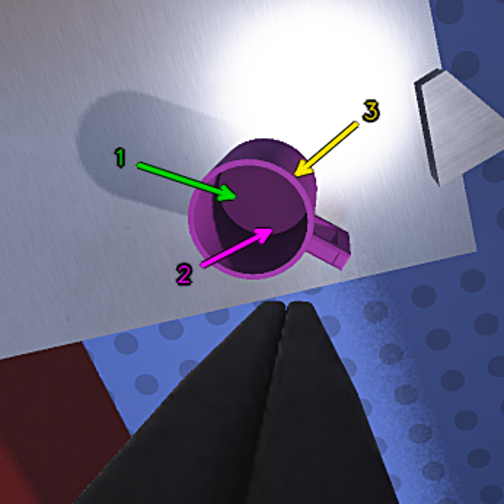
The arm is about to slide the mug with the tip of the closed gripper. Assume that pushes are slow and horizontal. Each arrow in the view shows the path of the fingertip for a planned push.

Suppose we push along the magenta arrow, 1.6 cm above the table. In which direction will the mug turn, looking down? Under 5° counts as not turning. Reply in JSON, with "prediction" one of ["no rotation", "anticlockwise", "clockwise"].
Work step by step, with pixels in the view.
The push goes from (202, 265) to (269, 231).
In the view, it goes mostly right.
The center of mass is at (268, 205). Projected to the push's height, it's at (271, 198).
The push's line passes below the center of mass.
Pushing right, below the center of mass, turns it counterclockwise.
Answer: {"prediction": "anticlockwise"}
